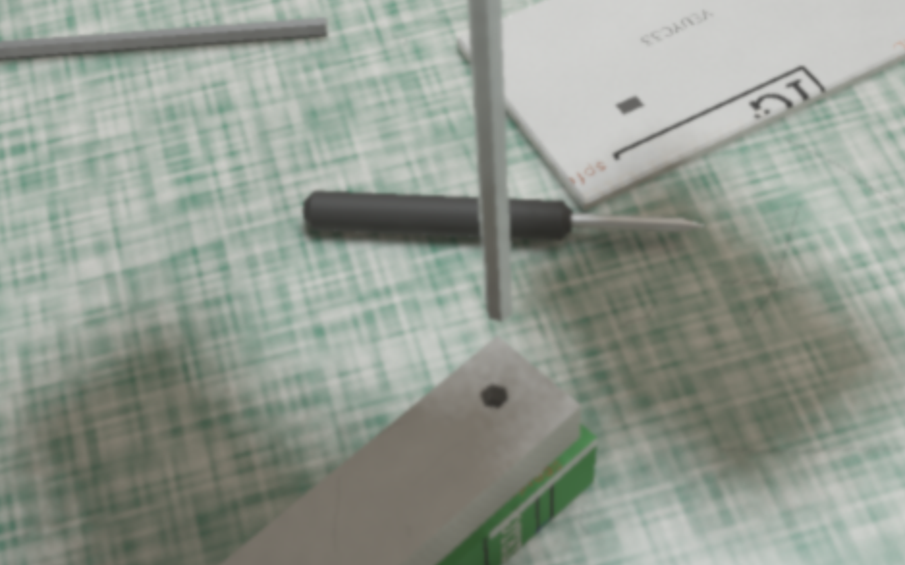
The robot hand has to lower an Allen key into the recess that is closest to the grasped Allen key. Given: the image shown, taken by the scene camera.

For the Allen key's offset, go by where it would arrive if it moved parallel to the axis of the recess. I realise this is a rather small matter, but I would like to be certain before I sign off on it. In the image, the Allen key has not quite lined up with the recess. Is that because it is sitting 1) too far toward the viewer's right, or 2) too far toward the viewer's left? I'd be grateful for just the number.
1
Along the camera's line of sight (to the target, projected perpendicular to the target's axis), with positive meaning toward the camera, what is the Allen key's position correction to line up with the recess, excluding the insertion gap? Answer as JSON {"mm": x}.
{"mm": 1.2}
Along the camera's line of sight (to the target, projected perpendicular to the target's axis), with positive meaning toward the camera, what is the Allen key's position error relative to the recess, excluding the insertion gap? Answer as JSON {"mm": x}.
{"mm": -1.2}
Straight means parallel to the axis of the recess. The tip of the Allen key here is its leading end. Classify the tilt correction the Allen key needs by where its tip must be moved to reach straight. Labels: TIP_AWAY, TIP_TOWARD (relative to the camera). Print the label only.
TIP_AWAY
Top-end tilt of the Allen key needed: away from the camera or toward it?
The top end needs tilting 2.5° toward the camera.
